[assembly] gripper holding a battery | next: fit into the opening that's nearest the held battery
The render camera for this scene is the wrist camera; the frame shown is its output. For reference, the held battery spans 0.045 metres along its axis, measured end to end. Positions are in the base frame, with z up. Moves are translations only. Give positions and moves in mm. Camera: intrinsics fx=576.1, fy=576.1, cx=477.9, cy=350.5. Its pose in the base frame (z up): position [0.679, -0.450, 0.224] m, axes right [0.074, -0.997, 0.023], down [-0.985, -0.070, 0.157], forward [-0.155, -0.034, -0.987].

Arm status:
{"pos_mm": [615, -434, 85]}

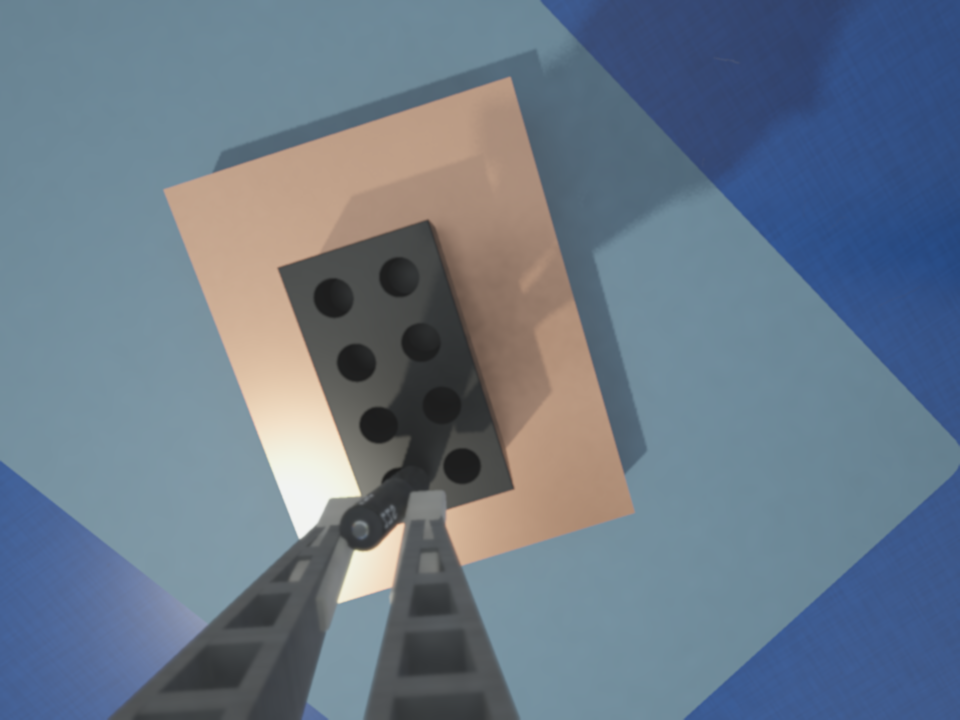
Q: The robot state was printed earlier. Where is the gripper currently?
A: [615, -434, 85]
